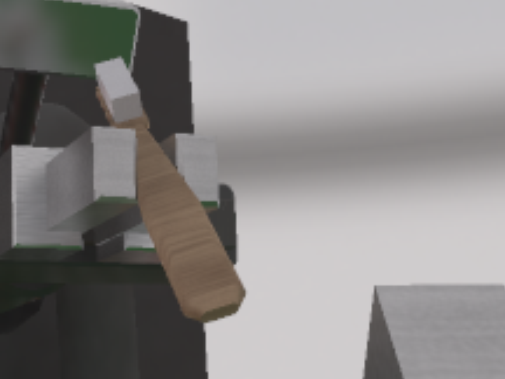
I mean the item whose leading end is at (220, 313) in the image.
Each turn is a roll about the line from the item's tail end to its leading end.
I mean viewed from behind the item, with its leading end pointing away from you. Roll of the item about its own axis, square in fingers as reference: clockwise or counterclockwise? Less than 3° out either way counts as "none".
clockwise
